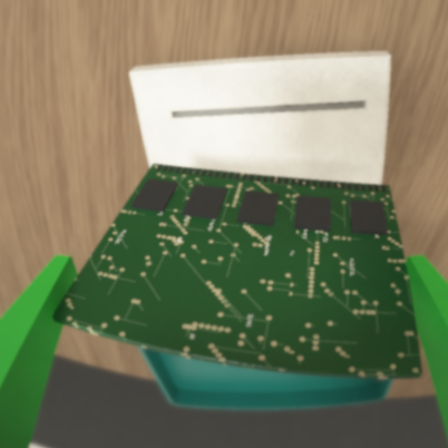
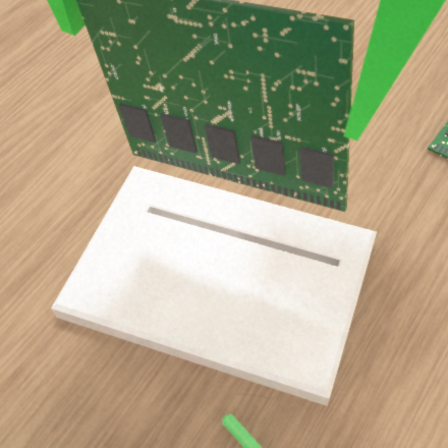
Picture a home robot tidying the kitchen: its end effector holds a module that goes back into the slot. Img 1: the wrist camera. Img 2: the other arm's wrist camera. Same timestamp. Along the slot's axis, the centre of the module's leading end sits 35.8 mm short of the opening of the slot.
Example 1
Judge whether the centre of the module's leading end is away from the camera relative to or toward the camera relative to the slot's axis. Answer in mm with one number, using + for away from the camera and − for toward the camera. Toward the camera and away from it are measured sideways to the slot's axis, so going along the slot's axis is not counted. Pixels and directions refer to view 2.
-5.1
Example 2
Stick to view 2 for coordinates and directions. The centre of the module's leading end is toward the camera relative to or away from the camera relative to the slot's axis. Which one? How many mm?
5.1 mm toward
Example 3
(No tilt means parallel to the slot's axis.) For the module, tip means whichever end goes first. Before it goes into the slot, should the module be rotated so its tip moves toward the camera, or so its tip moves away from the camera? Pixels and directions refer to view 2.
It should be rotated so its tip moves away from the camera.
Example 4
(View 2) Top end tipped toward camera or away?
away
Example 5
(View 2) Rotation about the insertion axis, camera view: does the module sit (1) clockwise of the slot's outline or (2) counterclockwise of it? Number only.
1
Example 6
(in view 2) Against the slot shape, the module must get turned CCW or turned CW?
CCW
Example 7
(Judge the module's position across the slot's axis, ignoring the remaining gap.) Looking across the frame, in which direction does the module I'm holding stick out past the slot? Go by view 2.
To the left.
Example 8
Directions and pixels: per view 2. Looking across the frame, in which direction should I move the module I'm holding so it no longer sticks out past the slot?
To the right.
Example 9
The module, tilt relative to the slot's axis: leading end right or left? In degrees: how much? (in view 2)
6° right
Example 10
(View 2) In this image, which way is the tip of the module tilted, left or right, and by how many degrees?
Right, 6 degrees
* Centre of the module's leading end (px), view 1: (268, 177)
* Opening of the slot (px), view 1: (268, 110)
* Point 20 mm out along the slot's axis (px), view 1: (267, 135)
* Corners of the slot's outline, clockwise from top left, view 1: (171, 112), (365, 101), (364, 108), (173, 119)
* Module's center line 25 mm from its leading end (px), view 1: (255, 234)
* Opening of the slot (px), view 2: (240, 234)
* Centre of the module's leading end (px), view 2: (233, 180)
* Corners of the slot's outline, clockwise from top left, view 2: (150, 205), (339, 258), (337, 265), (146, 211)
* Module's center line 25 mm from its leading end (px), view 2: (222, 117)
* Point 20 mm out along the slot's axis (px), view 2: (240, 199)
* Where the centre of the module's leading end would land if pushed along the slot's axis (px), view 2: (235, 246)
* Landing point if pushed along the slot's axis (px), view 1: (269, 123)
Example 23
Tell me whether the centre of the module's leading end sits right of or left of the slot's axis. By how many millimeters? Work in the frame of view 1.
0.4 mm right
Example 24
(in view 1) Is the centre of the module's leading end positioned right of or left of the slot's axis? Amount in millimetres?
0.4 mm right
